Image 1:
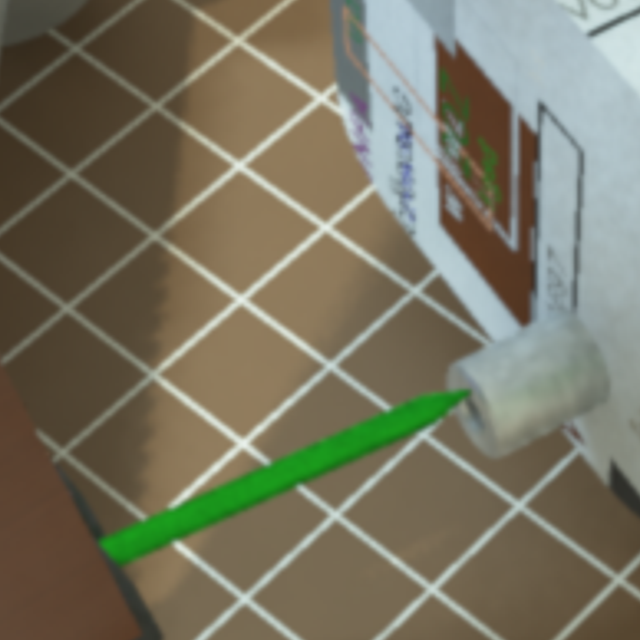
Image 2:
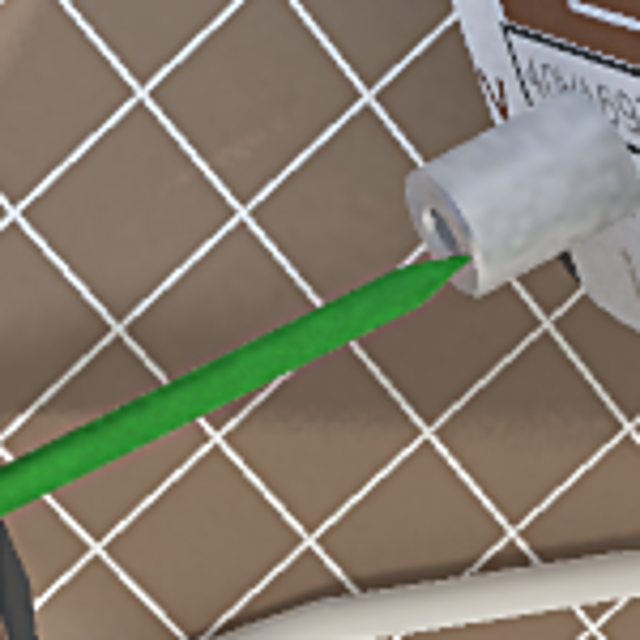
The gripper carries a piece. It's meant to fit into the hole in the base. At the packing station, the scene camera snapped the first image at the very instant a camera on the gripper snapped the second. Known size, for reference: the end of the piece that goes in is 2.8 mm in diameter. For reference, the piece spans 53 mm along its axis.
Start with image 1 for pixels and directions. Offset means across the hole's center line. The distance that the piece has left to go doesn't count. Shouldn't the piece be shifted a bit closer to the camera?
No
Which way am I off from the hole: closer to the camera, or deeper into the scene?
Closer to the camera.
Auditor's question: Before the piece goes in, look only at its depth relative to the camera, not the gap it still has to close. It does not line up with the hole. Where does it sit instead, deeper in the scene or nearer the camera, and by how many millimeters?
Nearer the camera, 3.4 mm
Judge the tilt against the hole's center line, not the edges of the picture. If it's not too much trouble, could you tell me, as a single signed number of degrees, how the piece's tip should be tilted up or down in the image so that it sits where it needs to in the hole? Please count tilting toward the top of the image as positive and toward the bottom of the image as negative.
+2.9°
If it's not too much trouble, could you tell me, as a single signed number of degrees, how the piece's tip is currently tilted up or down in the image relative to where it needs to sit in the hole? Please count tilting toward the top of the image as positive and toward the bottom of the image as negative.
-2.9°
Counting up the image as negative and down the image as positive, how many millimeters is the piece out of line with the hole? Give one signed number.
-1.7 mm
